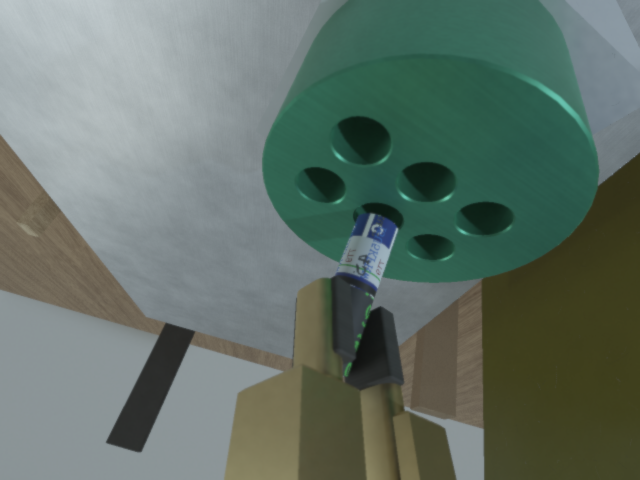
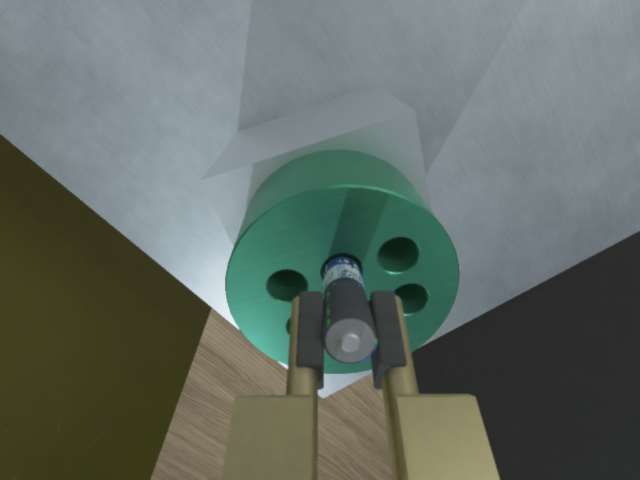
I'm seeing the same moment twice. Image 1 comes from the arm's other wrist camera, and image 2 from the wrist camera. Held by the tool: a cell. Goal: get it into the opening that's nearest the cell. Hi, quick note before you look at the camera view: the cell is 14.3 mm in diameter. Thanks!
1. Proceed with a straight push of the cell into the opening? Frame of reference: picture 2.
No. Swing the cell's back end 15 deg away from the viewer, pivoting on its tip. Then push it straight in.
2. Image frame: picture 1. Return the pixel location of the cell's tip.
(377, 223)
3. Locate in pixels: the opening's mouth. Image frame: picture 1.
(378, 219)
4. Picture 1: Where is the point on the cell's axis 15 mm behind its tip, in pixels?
(363, 262)
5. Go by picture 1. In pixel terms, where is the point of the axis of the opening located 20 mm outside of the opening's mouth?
(368, 269)
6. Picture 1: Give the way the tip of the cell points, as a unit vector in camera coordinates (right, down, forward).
[0.37, -0.87, 0.33]
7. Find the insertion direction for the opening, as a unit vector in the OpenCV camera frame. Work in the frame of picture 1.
[0.23, -0.81, 0.54]
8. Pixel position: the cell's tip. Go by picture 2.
(341, 273)
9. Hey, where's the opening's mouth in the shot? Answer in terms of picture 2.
(341, 271)
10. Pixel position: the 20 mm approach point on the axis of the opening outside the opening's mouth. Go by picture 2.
(346, 303)
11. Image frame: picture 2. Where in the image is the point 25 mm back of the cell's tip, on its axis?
(345, 300)
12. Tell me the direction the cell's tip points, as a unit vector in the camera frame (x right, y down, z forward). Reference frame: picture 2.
[0.02, -0.26, 0.97]
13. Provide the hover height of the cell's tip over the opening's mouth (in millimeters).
2
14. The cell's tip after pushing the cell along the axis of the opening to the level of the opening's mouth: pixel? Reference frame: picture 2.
(341, 271)
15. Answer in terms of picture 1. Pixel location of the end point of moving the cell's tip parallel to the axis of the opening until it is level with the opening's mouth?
(378, 219)
